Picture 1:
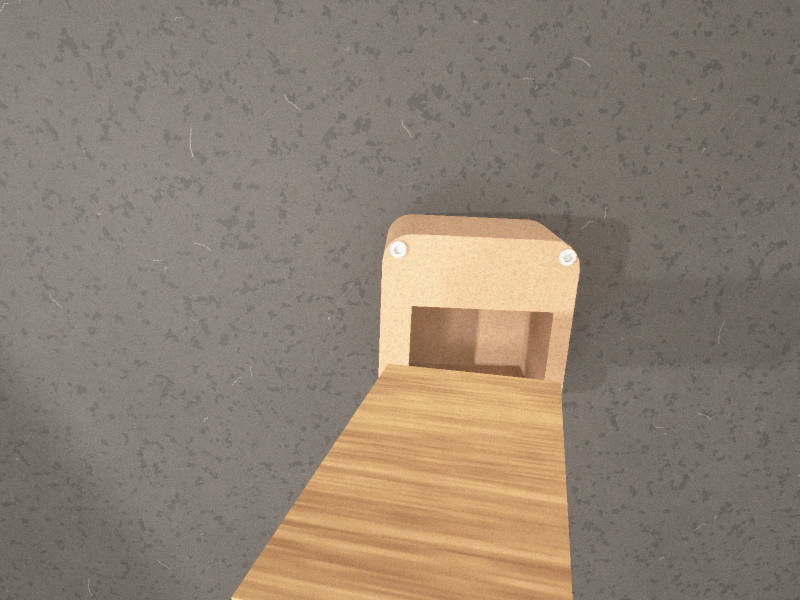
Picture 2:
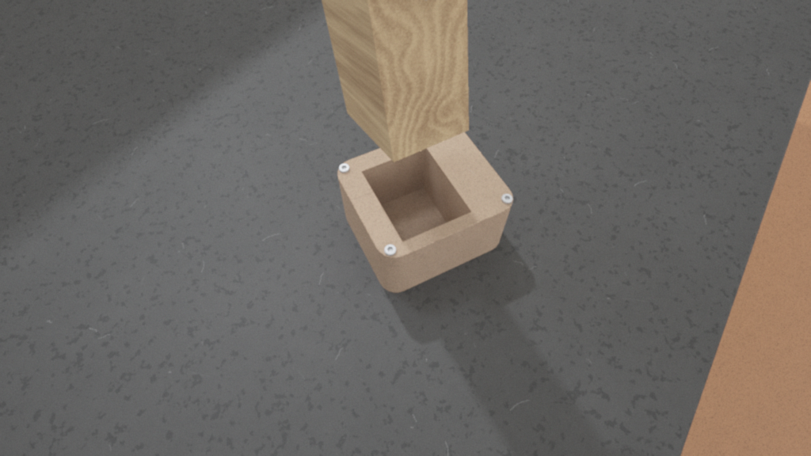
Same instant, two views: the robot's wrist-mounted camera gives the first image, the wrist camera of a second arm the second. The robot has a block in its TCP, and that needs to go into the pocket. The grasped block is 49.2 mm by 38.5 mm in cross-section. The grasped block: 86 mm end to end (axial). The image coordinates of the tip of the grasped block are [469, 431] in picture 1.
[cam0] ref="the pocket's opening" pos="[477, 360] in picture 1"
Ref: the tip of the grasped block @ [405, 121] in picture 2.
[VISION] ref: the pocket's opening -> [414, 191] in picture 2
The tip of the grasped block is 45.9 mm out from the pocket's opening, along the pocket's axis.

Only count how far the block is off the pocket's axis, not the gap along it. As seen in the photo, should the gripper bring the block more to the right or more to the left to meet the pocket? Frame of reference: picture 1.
It should bring it more to the right.
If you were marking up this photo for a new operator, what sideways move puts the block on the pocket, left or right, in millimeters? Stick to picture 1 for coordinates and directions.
Right, 8.3 mm
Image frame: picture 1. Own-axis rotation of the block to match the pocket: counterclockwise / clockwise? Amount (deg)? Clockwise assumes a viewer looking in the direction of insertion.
Clockwise, 3 deg
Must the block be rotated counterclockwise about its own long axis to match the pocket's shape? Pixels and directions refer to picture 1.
No
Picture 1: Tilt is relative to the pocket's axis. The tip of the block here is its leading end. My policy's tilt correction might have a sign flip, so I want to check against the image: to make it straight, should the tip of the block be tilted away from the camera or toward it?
The tip should be tilted toward the camera.
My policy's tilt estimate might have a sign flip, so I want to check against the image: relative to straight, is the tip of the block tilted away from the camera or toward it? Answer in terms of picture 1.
The tip is tilted away from the camera.
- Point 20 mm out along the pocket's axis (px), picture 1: [485, 385]
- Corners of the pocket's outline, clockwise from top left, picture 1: [411, 305], [553, 312], [540, 412], [406, 406]
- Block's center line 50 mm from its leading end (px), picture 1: [437, 556]
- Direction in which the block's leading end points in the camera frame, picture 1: [0.24, -0.29, 0.93]
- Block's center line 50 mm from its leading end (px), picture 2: [391, 13]
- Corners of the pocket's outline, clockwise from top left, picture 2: [361, 171], [425, 146], [471, 211], [402, 242]
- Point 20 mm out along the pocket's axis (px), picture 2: [415, 167]
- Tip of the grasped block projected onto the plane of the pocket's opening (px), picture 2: [405, 181]
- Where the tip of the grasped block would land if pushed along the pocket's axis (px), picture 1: [456, 364]
